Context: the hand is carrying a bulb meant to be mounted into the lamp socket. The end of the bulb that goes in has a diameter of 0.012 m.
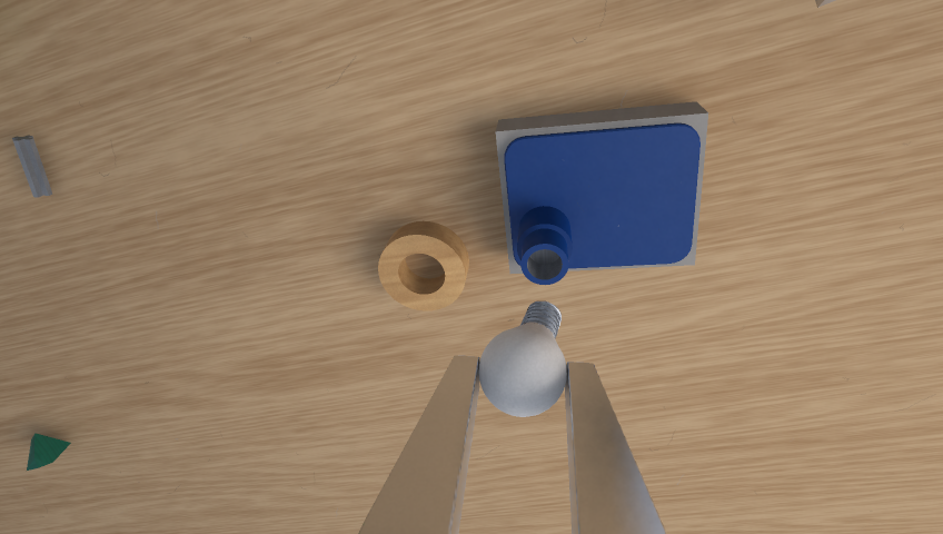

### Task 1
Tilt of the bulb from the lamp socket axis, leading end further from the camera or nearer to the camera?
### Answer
nearer
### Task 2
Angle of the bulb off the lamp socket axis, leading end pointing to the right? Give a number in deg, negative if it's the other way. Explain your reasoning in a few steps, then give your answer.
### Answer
Leading end at (544, 314)
30 mm back along its center line: (519, 378)
If it were straight, that would be at (544, 375)
The difference has a component of 25.3 px to the left
At about 3.54 px/mm, that's 25.3 / 3.54 = 7.1 mm
Its tail end leans asin(7.1 / 30) = 14° that way, so its leading end points to the right
So: 14
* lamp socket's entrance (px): (544, 264)
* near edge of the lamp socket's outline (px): (544, 249)
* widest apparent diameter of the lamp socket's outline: 35 px
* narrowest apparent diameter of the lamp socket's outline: 30 px
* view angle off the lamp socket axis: 30°
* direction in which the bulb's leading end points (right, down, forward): [0.33, -0.55, 0.77]
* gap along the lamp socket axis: 32.7 mm
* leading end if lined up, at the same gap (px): (544, 314)
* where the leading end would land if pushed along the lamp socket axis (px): (544, 264)
